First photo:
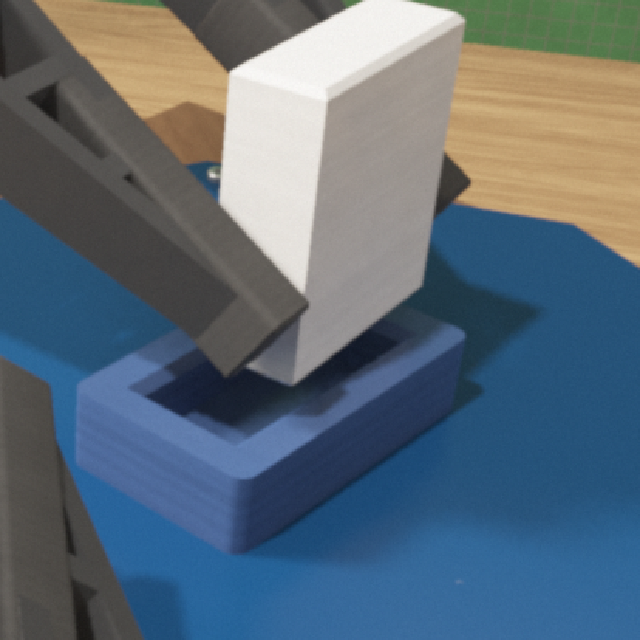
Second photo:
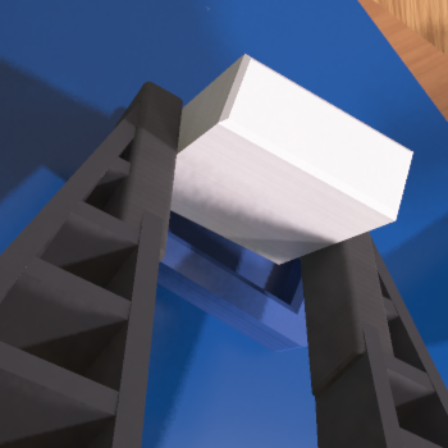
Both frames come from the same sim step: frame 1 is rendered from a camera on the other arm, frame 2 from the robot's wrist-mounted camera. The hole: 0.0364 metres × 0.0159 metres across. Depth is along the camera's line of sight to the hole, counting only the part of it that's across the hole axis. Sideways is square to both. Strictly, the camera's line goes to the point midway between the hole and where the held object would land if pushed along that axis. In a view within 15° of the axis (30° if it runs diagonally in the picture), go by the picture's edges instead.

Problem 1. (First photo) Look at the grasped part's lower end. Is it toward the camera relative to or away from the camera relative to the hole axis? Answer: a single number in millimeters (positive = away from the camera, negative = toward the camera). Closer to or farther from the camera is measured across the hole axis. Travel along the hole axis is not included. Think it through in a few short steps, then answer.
The first photo: leading end at x=316, y=323, hole at x=275, y=360
The second photo: leading end at x=215, y=200, hole at x=236, y=227
Let g be the gap along the axis, d the offset away from the first photo's camera, and s the offset to the right in the first photo
s ≈ 5.0 mm
In the first photo it looks 5.7 mm out along the axis: 0.85 g + 0.53 d - 0.01 s = 5.7
In the second photo it looks -1.4 mm out along the axis: 0.49 g - 0.81 d + 0.31 s = -1.4
Solving: g = 3.3 mm, d = 5.6 mm
Final answer: 5.6
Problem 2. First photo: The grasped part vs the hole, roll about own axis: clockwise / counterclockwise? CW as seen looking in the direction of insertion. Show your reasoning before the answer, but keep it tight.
Across its leading end, its midline runs from x=281, y=309 to x=352, y=336
Matched to the hole, that would run from x=283, y=308 to x=350, y=338
So it's rolled about 5° counterclockwise
Final answer: counterclockwise
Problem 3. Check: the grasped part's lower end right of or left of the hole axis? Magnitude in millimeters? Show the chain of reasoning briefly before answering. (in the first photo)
Leading end at x=316, y=323, hole at x=275, y=360
Gap along the axis ≈ 3.2 mm
Pushed straight in, it lands at x=314, y=342
Its miss has a component of 36.7 px right
Scale that way ≈ 7.39 px/mm
Offset = 36.7 / 7.39 = 5.0 mm
Final answer: right, 5.0 mm
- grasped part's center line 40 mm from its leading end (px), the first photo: x=351, y=47
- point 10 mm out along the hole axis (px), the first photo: x=282, y=297
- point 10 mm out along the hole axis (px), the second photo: x=259, y=215
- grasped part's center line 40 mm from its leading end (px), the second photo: x=320, y=138
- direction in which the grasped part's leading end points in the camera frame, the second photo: [-0.45, 0.28, 0.85]
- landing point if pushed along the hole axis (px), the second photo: x=209, y=204
